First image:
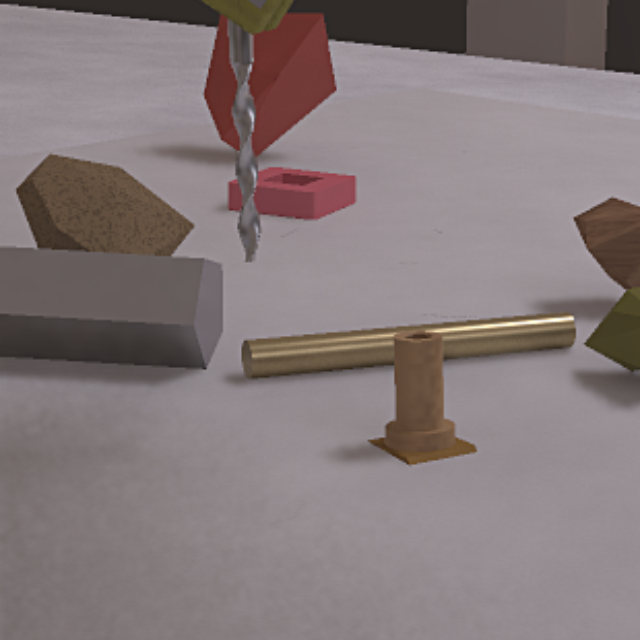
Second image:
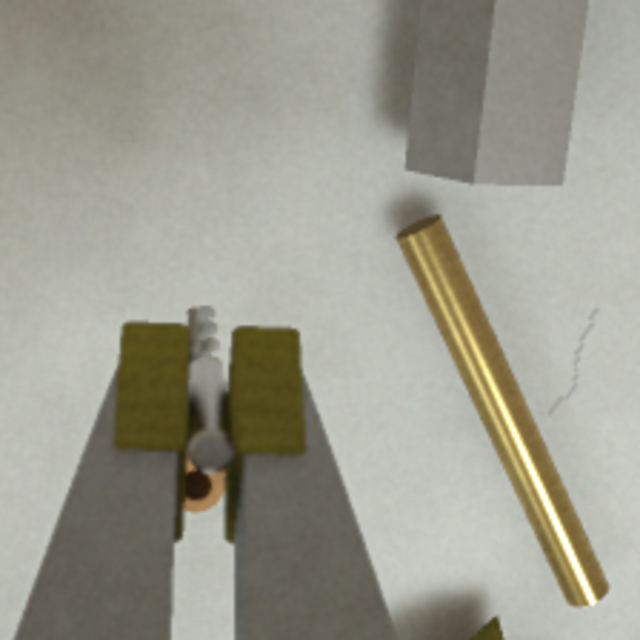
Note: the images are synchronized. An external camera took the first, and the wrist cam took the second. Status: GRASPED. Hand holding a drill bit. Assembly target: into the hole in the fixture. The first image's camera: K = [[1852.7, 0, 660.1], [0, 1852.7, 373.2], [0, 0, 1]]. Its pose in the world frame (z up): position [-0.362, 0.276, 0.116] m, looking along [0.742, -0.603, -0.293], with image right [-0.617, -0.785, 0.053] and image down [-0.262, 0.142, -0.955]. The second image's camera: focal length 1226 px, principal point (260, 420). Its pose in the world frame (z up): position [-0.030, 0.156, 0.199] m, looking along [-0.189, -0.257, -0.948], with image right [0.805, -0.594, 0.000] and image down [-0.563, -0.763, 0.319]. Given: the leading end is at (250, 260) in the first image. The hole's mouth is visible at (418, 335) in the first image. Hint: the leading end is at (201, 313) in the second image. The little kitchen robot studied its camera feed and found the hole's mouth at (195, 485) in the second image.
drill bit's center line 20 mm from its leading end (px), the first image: (245, 150)
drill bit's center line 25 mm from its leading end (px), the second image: (204, 353)
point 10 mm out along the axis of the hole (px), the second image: (196, 507)
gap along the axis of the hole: 13.9 mm
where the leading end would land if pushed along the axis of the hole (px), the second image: (199, 295)
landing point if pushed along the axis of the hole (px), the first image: (254, 334)

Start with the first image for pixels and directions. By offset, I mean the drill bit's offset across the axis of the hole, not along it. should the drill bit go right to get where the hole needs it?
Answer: yes

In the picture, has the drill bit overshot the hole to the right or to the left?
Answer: It has overshot to the left.

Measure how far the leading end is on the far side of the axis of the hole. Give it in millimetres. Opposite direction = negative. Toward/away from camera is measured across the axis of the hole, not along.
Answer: +5.4

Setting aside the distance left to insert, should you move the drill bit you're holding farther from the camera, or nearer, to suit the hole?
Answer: Nearer

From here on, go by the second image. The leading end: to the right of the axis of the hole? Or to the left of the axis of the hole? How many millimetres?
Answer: 1.1 mm right

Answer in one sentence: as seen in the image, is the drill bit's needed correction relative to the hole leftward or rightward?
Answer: Its needed correction is leftward.
